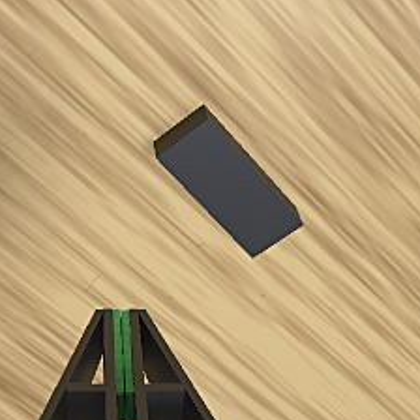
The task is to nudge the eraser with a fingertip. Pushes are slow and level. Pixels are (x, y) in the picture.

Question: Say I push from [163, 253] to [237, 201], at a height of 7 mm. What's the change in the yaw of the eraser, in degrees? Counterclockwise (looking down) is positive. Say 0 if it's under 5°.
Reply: 28
